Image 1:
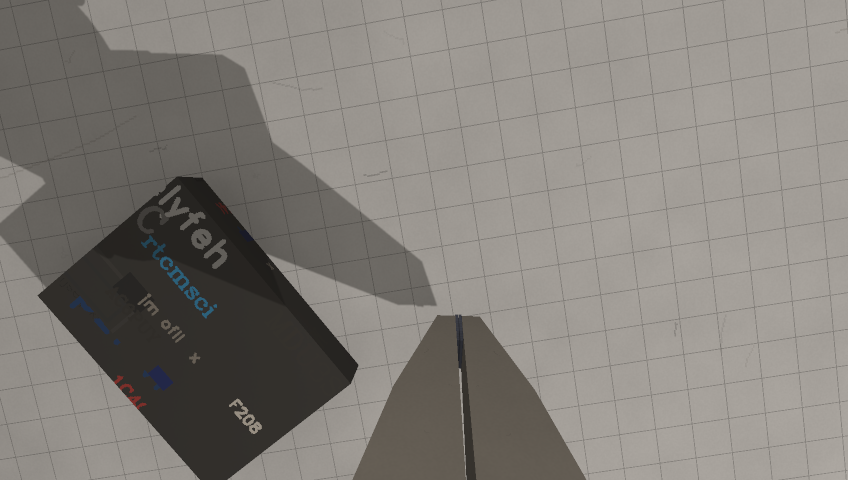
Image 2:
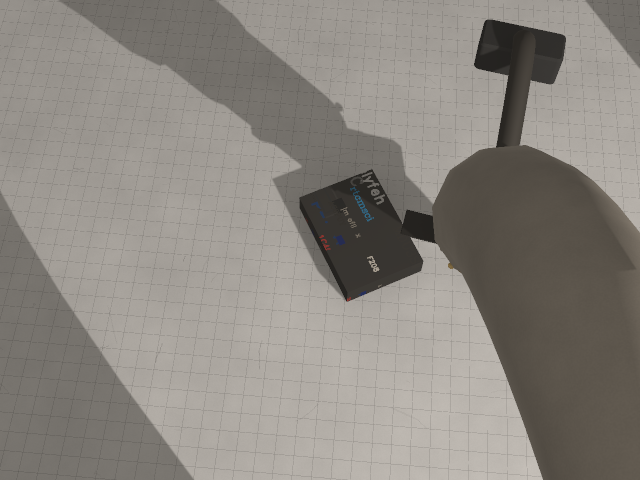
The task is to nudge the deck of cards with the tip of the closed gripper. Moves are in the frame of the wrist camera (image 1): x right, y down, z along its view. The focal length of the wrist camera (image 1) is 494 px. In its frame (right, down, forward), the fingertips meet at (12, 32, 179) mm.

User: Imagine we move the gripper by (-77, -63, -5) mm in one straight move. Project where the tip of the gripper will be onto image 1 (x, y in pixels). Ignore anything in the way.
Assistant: (238, 152)

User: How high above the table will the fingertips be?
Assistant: 12 mm

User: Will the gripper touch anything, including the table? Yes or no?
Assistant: No
